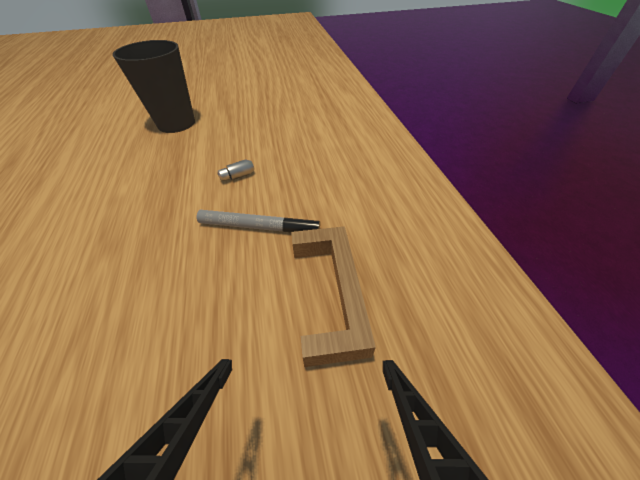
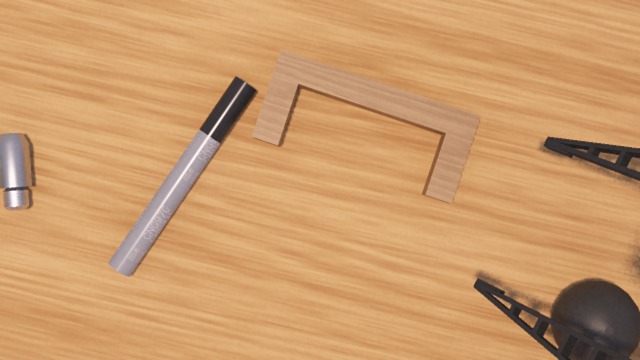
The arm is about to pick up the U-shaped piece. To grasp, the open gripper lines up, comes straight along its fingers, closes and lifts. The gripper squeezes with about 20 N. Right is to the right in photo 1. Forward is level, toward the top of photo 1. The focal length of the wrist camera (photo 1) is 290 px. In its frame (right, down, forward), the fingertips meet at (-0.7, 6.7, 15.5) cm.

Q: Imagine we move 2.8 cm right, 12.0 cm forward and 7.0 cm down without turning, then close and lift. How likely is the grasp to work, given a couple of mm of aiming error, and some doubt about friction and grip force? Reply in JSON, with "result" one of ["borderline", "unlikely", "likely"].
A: {"result": "likely"}
